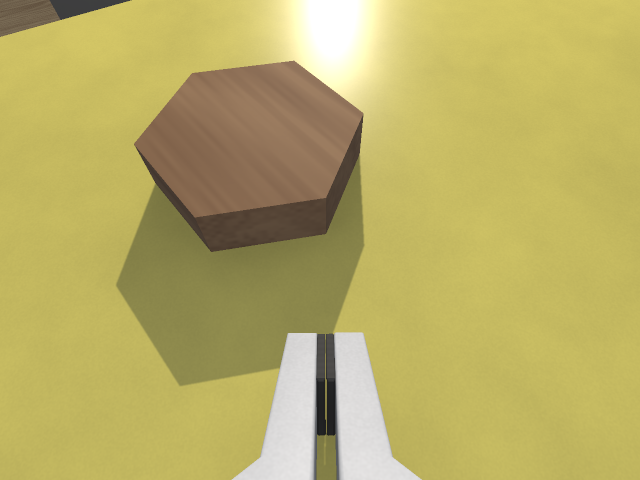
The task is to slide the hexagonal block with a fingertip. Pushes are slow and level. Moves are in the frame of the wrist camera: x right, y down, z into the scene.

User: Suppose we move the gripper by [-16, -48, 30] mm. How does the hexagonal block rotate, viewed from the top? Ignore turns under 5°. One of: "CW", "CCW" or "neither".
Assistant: neither

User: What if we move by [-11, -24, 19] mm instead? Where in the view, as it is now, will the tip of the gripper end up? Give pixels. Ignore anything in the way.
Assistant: [290, 267]

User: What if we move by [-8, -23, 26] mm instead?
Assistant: [300, 269]
